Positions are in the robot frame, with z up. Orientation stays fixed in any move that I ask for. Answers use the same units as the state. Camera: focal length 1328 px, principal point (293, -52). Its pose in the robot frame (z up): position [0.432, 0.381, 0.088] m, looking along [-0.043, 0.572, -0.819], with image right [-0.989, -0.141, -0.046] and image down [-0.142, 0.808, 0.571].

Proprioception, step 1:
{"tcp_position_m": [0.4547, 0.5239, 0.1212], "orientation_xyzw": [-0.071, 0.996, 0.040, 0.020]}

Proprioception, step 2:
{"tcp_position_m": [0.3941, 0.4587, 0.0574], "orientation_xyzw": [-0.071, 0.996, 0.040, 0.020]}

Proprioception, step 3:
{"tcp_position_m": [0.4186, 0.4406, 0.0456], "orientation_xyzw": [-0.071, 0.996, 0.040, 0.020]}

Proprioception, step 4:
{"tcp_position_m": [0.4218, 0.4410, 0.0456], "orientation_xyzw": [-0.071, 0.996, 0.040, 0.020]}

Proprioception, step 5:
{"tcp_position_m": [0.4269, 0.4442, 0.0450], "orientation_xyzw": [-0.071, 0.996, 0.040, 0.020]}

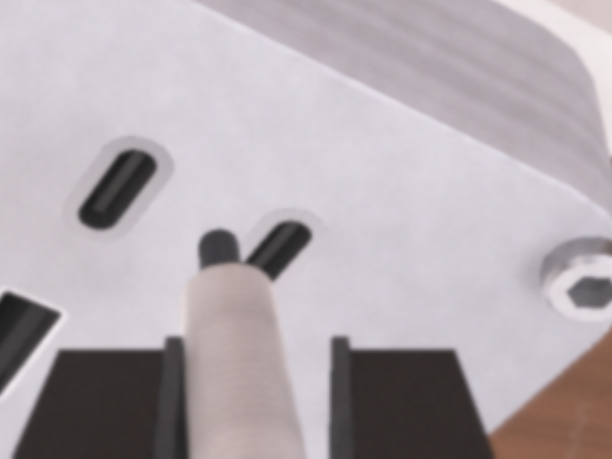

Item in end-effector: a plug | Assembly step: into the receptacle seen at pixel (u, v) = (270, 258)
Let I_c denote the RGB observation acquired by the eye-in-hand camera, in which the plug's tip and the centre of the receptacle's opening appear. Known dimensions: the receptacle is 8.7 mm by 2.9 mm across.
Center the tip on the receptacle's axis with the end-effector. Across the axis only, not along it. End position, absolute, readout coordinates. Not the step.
[0.4233, 0.4517, 0.0450]

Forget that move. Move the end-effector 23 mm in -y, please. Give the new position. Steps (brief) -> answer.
Now at [0.4269, 0.4442, 0.0450]
Move by [0.0000, -0.0230, 0.0000]
x: 0.4269 + 0.0000 = 0.4269
y: 0.4442 - 0.0230 = 0.4212
z: 0.0450 + 0.0000 = 0.0450
Answer: [0.4269, 0.4212, 0.0450]

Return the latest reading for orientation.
[-0.071, 0.996, 0.040, 0.020]

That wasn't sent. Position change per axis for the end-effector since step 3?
[0.0083, 0.0036, -0.0006]
